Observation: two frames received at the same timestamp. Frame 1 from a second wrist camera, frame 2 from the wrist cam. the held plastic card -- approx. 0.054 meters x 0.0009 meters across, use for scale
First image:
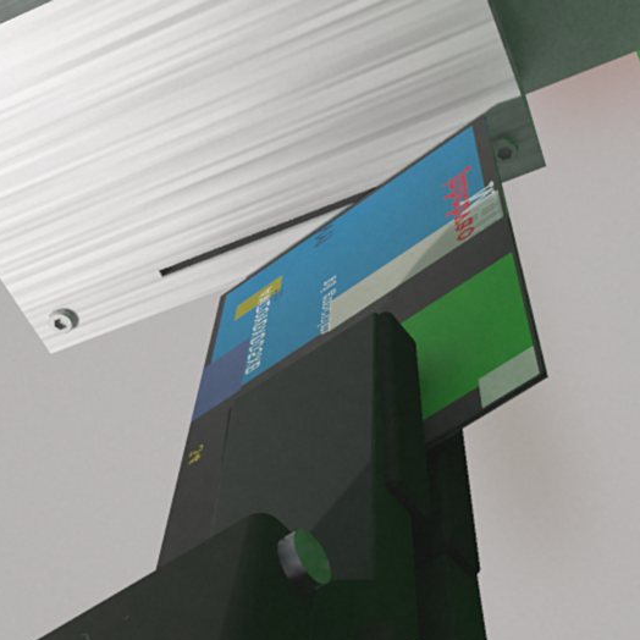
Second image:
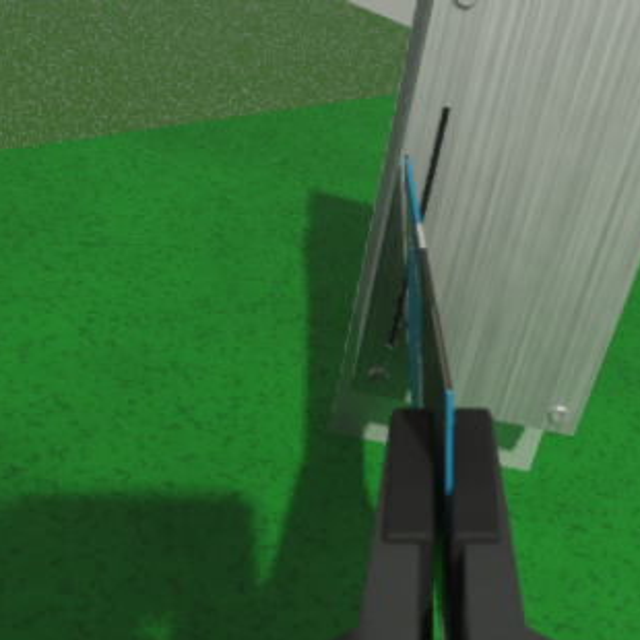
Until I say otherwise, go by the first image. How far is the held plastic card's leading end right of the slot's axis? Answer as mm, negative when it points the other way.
7.4
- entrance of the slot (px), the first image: (303, 219)

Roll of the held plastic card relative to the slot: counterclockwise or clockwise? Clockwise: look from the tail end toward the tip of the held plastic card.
counterclockwise

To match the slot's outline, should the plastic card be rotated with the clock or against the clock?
with
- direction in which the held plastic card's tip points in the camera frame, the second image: [-0.09, -0.63, 0.77]
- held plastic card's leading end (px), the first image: (348, 210)
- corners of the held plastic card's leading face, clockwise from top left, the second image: (404, 161), (408, 161), (413, 379), (409, 379)
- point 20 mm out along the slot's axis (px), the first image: (300, 278)
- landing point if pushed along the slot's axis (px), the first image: (348, 200)

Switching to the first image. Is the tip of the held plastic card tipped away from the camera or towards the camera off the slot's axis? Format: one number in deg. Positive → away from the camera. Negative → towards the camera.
5.6

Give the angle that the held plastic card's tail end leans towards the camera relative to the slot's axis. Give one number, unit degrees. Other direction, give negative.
5.6

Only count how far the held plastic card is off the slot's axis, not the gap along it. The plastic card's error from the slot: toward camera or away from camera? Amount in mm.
Toward camera, 3.7 mm.

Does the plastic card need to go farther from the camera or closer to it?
Farther from the camera, by 3.7 mm.
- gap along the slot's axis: 3.7 mm
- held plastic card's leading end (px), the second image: (409, 279)
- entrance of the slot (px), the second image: (416, 236)
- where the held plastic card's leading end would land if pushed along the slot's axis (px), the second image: (409, 272)
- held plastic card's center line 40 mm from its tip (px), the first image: (343, 316)

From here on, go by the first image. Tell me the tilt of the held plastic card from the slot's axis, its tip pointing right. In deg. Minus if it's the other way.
1.4
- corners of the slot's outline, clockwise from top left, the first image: (164, 268), (447, 159), (450, 166), (168, 274)
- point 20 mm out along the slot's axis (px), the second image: (414, 275)
